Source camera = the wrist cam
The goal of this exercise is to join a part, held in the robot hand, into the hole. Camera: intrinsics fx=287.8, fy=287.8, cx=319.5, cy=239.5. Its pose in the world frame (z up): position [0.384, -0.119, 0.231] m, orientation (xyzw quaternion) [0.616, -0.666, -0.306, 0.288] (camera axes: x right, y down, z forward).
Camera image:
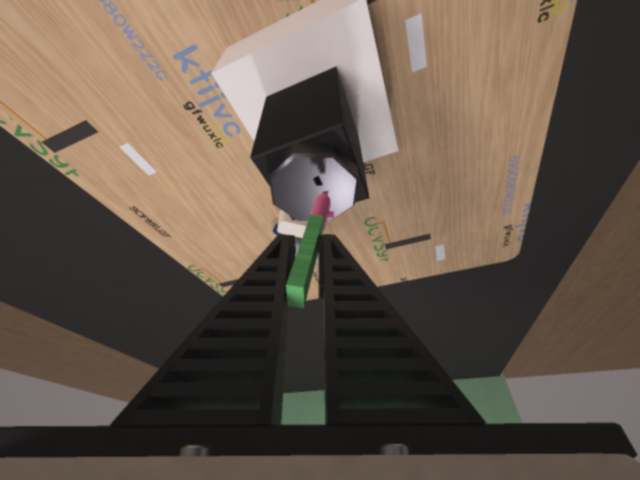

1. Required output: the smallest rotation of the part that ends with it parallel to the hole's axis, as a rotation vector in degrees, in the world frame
[9, -11, 0]
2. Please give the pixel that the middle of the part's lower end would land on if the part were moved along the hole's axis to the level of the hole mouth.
(325, 183)
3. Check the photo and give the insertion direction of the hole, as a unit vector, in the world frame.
[0.00, 0.00, -1.00]
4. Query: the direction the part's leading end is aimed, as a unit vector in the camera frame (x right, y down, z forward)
[0.16, -0.62, 0.76]
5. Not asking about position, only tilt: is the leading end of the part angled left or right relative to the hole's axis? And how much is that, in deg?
Right, 10°
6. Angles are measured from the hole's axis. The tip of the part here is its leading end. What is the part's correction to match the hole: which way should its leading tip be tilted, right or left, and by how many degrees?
Left, 10 degrees
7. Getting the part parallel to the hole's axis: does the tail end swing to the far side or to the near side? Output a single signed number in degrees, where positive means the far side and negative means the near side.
+11
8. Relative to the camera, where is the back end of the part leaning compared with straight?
Toward the camera
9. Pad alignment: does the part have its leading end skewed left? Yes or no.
No
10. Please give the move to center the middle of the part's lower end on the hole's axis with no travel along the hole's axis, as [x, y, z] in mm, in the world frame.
[1.3, 3.3, 0.0]
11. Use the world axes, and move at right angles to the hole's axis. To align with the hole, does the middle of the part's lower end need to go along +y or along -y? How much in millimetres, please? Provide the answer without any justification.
+y, 3.3 mm
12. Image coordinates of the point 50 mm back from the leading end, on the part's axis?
(301, 274)
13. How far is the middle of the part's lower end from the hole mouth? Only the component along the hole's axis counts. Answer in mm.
8.7 mm
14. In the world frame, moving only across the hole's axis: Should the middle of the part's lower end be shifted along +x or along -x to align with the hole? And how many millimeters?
+x, 1.3 mm
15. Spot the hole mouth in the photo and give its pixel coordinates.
(317, 181)
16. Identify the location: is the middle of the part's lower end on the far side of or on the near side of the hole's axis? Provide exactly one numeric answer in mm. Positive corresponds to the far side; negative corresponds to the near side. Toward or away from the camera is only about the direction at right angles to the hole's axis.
+1.1
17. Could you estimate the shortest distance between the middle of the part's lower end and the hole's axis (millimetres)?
3.6 mm
